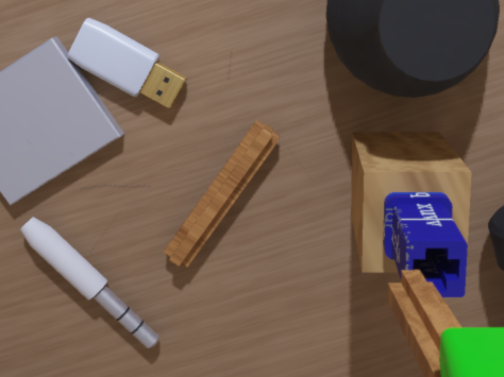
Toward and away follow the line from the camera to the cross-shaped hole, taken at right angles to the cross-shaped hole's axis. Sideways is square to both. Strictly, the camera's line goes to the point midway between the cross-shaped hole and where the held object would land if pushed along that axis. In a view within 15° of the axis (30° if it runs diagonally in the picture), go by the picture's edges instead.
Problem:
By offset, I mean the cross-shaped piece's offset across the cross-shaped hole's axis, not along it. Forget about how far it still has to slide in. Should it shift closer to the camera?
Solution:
No

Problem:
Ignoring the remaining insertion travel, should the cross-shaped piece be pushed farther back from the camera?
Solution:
Yes.

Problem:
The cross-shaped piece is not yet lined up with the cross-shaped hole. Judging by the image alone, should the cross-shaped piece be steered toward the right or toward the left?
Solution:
Toward the right

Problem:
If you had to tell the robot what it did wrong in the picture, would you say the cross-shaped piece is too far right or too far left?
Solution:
I'd say it's too far left.

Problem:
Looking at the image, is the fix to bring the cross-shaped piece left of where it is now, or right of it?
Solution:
The fix is to bring it right.

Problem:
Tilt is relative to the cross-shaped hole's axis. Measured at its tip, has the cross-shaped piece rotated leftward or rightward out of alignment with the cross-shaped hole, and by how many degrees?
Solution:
Leftward, 5.3°
